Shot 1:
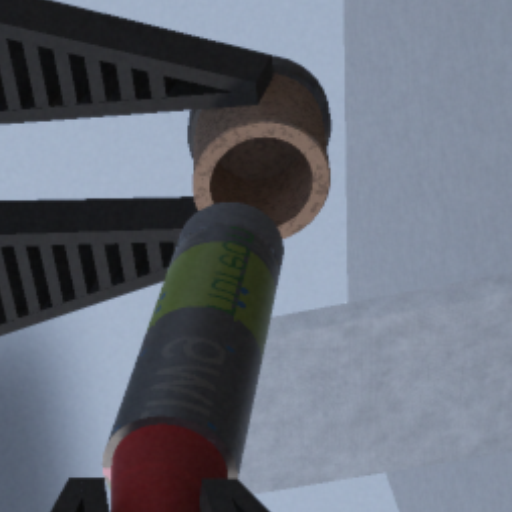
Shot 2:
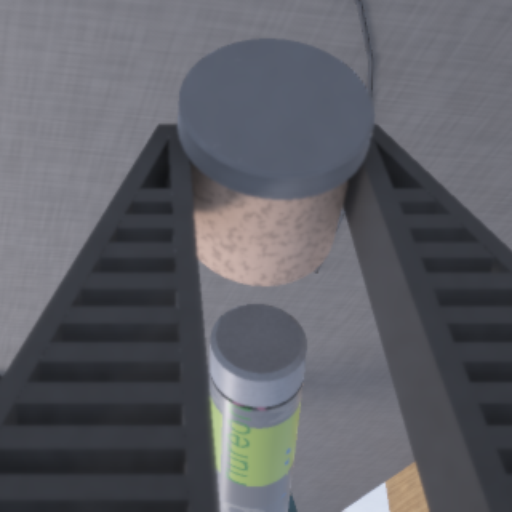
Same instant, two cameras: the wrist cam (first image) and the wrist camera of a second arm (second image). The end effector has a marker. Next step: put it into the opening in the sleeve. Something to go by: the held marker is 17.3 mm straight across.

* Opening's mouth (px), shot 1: [260, 184]
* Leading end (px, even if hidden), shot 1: [231, 247]
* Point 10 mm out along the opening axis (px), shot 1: [262, 209]
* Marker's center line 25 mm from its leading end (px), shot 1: [210, 323]
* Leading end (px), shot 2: [258, 337]
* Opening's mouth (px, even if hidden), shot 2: [257, 224]
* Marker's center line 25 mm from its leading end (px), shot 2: [253, 418]
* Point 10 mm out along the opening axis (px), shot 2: [252, 260]
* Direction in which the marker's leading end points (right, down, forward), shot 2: [-0.04, -0.77, -0.64]
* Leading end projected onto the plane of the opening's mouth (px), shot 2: [274, 249]
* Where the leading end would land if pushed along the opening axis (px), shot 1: [230, 177]
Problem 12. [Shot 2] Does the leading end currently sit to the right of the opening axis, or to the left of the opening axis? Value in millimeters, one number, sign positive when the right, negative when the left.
+3.3
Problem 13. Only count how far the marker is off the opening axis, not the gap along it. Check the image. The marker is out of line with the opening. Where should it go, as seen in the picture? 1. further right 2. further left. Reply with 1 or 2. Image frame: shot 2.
2
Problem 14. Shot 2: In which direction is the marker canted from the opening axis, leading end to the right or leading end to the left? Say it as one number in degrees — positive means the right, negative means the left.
-3.8
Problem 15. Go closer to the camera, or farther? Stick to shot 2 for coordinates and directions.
Farther.
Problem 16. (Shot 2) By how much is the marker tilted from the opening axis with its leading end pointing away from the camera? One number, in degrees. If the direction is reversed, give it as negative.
+6.3
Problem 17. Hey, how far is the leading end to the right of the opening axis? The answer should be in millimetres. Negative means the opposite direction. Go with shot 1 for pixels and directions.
-5.3
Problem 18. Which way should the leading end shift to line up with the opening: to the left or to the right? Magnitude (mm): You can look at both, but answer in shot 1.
5.3 mm right
